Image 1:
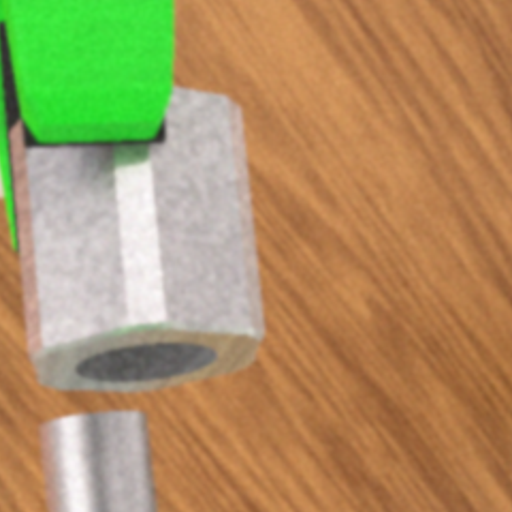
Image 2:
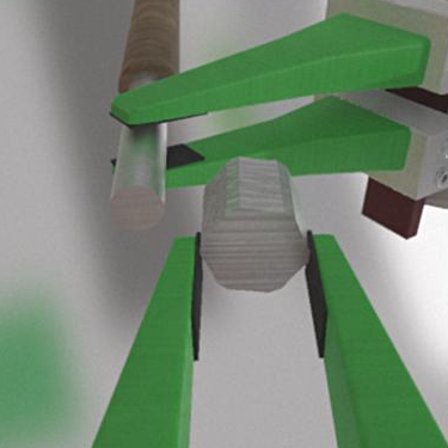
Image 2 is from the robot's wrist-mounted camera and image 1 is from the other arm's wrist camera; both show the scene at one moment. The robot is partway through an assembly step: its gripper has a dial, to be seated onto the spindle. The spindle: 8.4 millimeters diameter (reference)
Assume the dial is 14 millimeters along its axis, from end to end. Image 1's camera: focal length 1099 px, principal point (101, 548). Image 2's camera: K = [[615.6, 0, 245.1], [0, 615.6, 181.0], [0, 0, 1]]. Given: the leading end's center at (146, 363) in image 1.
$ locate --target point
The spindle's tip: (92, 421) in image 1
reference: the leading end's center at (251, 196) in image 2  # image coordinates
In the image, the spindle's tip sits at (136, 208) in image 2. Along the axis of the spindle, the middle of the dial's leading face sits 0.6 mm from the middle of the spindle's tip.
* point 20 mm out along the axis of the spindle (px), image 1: (63, 164)
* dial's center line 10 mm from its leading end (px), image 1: (131, 205)
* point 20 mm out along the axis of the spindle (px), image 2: (127, 299)
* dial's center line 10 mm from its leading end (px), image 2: (254, 234)
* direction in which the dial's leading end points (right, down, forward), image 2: [-0.03, -0.52, 0.85]
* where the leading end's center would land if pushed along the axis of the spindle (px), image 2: (251, 194)
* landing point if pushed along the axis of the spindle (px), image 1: (147, 374)
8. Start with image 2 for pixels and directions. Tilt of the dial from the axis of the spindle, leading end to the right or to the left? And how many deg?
4 deg right
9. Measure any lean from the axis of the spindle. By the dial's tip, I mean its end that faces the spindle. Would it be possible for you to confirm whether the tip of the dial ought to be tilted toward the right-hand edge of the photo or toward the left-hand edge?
It ought to be tilted toward the left-hand edge.
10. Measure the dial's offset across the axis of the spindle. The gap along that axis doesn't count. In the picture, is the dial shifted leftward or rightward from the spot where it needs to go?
It's shifted rightward.
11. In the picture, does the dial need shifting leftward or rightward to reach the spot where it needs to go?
It needs shifting leftward.
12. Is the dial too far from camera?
No
